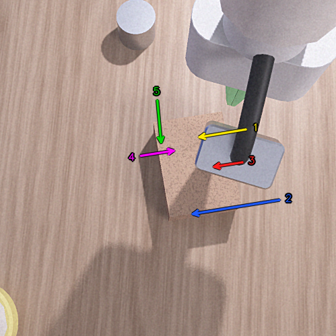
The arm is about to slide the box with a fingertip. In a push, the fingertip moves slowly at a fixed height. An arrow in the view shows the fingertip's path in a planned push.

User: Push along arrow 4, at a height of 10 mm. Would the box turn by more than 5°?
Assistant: Yes.
